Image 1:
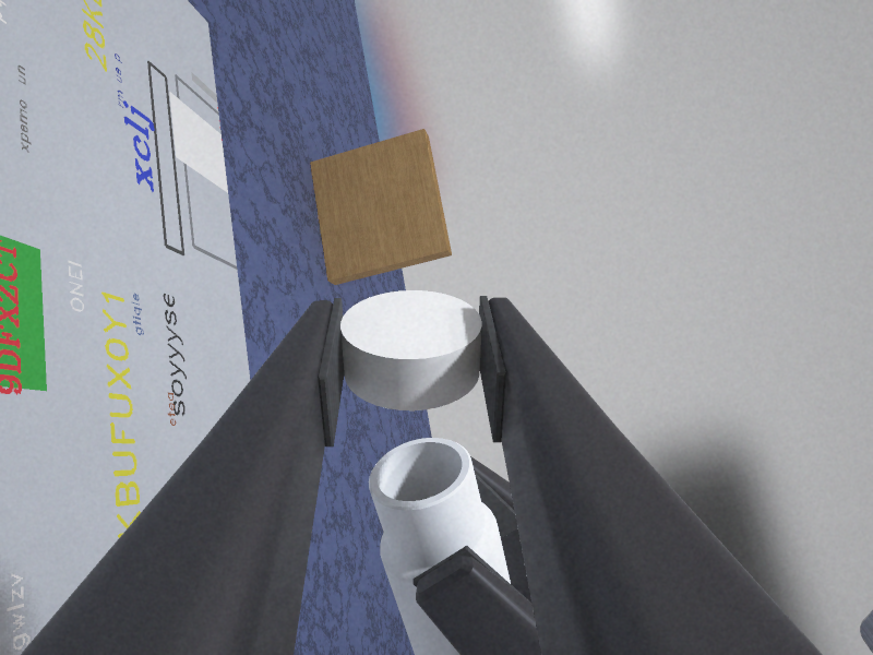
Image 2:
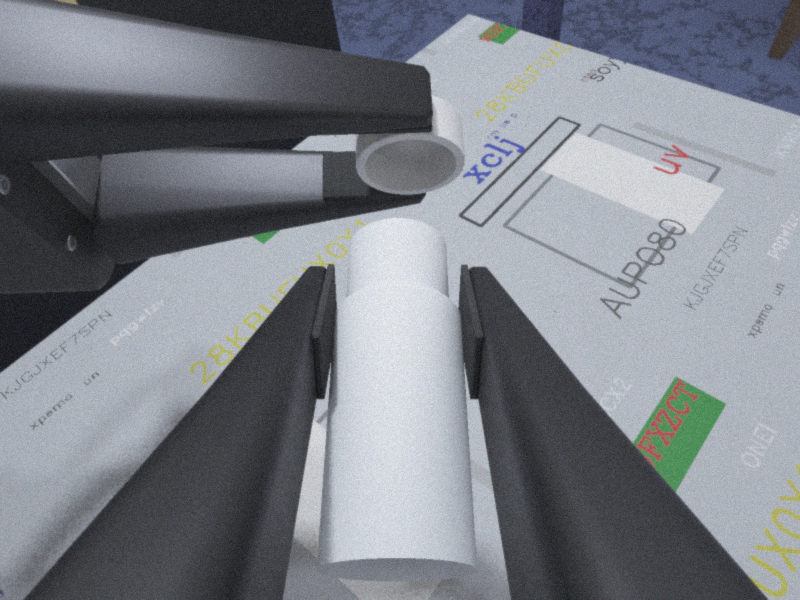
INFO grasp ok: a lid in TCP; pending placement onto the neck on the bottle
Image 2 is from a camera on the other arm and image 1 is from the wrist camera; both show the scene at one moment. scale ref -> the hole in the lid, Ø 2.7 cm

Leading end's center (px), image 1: (412, 370)
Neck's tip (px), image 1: (419, 470)
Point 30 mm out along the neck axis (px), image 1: (390, 369)
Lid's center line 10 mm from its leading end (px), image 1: (411, 334)
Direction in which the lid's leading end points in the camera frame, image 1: [0.00, 0.87, 0.49]
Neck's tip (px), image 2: (397, 248)
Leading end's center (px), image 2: (410, 167)
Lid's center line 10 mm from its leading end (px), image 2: (409, 138)
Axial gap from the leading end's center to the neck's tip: 26.5 mm
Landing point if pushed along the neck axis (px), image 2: (411, 238)
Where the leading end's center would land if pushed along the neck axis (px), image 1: (435, 457)

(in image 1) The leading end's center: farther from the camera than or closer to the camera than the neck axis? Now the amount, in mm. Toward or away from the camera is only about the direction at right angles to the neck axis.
Farther, 3.0 mm

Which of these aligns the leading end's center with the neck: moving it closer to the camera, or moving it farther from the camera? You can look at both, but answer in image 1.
Closer

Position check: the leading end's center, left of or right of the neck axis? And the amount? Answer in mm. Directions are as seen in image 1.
Right, 4.8 mm

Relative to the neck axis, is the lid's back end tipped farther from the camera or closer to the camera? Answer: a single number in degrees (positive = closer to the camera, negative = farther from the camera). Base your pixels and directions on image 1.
4.1

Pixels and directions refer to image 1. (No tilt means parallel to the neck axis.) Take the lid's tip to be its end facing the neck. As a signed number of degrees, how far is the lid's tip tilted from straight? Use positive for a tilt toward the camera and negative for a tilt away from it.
-4.1°
